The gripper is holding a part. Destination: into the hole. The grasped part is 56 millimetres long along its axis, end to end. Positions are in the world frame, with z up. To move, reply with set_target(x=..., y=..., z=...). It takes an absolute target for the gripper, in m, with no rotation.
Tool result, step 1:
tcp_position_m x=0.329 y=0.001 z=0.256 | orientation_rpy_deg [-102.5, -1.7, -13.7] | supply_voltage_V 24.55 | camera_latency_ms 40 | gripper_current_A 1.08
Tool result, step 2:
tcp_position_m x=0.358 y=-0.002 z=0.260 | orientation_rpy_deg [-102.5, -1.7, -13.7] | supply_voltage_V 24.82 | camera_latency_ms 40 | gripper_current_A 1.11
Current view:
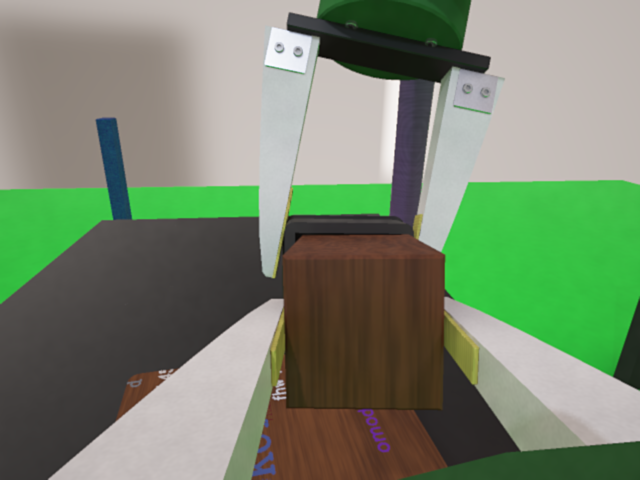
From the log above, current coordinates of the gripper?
x=0.358 y=-0.002 z=0.260
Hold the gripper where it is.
set_target(x=0.358, y=-0.002, z=0.260)
